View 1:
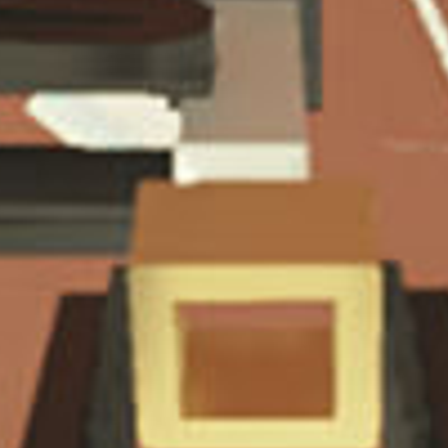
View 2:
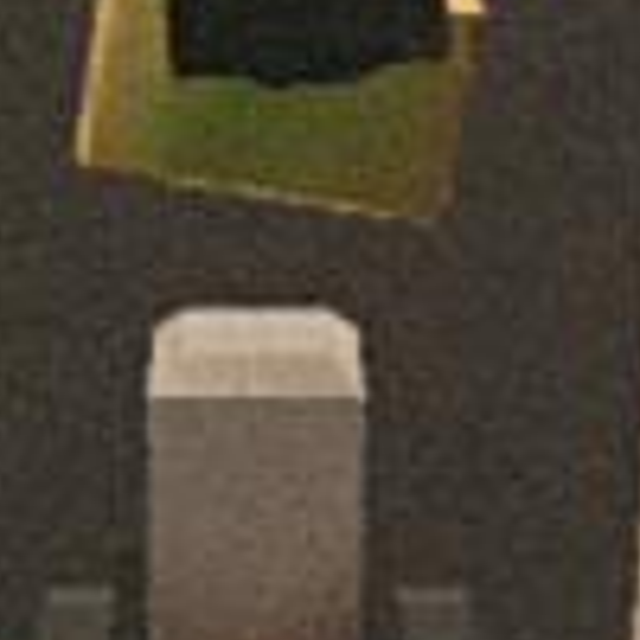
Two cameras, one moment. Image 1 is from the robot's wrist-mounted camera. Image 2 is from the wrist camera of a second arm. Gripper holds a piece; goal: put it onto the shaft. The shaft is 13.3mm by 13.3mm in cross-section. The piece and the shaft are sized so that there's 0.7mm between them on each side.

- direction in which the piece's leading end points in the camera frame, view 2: [-0.17, 0.93, 0.32]
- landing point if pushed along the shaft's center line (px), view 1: (257, 213)
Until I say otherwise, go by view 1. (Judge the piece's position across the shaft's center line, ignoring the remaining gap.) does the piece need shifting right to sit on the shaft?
no
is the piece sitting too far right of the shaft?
yes
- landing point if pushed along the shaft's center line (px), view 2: (255, 323)
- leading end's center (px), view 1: (257, 270)
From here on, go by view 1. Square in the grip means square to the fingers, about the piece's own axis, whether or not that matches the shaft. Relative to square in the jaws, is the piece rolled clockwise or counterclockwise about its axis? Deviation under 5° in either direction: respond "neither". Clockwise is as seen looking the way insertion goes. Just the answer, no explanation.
neither
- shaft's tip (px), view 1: (242, 213)
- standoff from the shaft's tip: 12 mm
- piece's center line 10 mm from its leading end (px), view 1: (256, 340)
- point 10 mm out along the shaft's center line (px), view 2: (255, 180)
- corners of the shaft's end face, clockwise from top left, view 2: (185, 309), (326, 309), (330, 355), (181, 355)
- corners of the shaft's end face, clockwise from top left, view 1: (196, 172), (287, 172), (287, 253), (197, 252)
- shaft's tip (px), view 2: (255, 331)
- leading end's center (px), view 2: (255, 146)
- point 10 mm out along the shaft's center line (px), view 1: (241, 261)
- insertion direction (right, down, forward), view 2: [0.00, 0.95, 0.31]
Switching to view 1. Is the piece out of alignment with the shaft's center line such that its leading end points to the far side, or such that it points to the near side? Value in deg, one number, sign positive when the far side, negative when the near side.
-10
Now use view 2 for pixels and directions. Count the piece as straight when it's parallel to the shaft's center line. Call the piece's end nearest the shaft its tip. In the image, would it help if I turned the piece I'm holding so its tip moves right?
Yes
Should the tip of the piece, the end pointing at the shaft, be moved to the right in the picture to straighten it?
Yes
